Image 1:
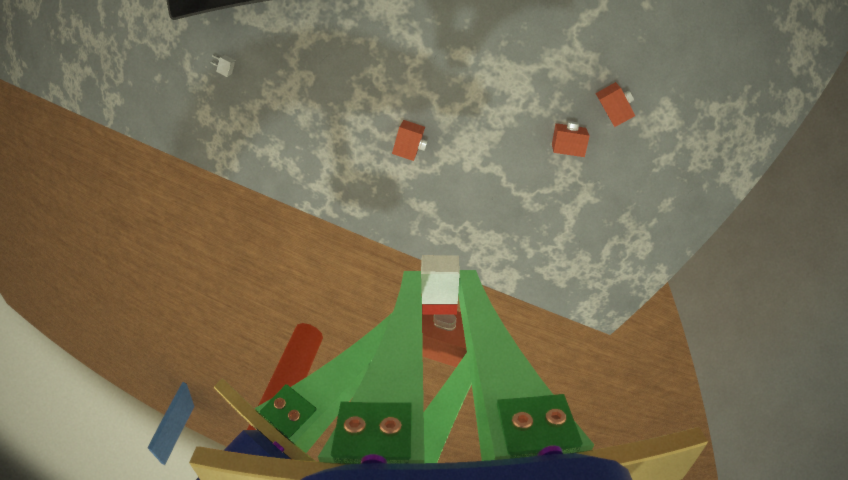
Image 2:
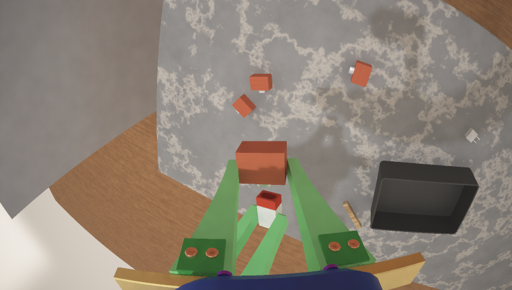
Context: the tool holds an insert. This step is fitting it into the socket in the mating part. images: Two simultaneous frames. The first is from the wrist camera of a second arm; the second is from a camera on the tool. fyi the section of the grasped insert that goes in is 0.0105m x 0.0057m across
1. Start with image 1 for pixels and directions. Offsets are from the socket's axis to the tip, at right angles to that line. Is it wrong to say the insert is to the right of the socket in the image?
No
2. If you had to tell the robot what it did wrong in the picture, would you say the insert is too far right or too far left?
I'd say it's too far right.
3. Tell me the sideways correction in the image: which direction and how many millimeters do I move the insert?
Left, 2.4 mm
